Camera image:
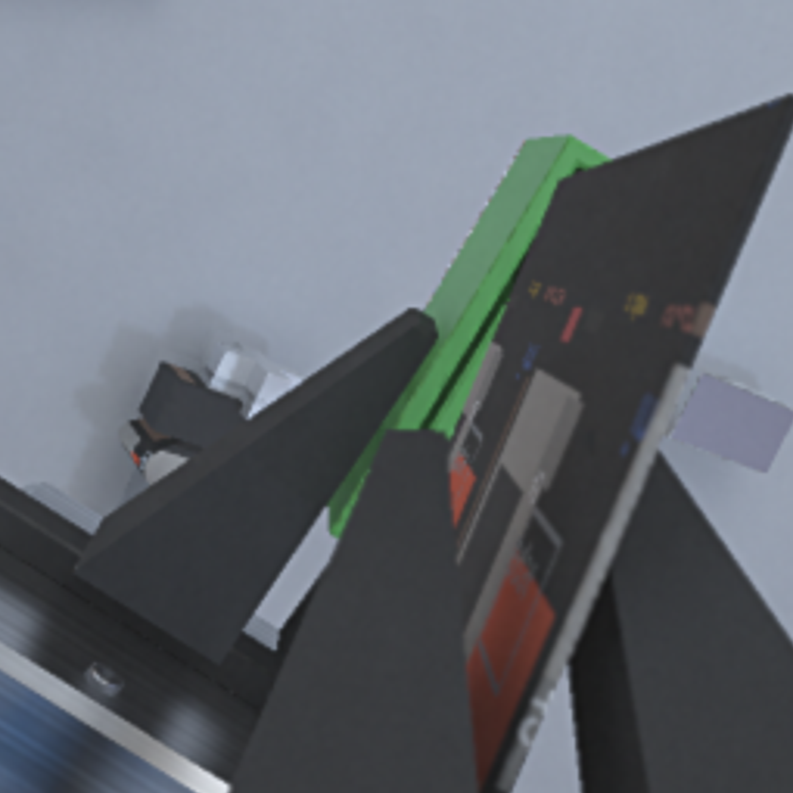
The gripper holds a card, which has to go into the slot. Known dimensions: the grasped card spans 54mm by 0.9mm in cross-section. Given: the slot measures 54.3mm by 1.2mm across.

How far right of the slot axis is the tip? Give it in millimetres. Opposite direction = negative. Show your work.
Tip at (471,397), slot at (471,351)
Gap along the axis ≈ 18.2 mm
Pushed straight in, it lands at (455,374)
Its miss has a component of 16.2 px left
Scale that way ≈ 7.78 px/mm
Offset = 16.2 / 7.78 = 2.1 mm
So: -2.1
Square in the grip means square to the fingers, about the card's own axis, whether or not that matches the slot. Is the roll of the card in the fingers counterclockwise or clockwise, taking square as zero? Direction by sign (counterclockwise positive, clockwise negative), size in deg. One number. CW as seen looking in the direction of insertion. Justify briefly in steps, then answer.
Across its tip, its midline runs from (387,599) to (557,192)
Square in the fingers, that would run from (469,616) to (473,175)
So it's rolled about 22° clockwise
So: -22
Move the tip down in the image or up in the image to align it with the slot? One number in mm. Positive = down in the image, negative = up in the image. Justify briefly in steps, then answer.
Tip at (471,397), slot at (471,351)
Gap along the axis ≈ 18.2 mm
Pushed straight in, it lands at (455,374)
Its miss has a component of 22.9 px down in the image
Scale that way ≈ 7.71 px/mm
Offset = 22.9 / 7.71 = 3.0 mm
So: -3.0
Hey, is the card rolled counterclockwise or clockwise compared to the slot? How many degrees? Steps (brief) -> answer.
Across its tip, its midline runs from (387,599) to (557,192)
Matched to the slot, that would run from (358,585) to (585,206)
So it's rolled about 8° counterclockwise
So: 8° counterclockwise
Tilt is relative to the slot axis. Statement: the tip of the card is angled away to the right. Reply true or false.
true
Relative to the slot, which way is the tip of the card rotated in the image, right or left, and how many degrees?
Right, 2 degrees
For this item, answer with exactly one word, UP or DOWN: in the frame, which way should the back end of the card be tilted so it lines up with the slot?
DOWN
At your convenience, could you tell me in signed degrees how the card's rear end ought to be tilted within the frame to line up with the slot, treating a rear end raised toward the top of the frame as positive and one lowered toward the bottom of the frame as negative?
-4°
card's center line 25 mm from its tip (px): (493,422)
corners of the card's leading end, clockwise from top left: (553,190), (560,193), (390,600), (383,598)
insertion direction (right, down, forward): [0.00, -0.10, 0.99]
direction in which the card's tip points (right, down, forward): [0.03, -0.04, 1.00]
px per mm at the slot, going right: 7.8
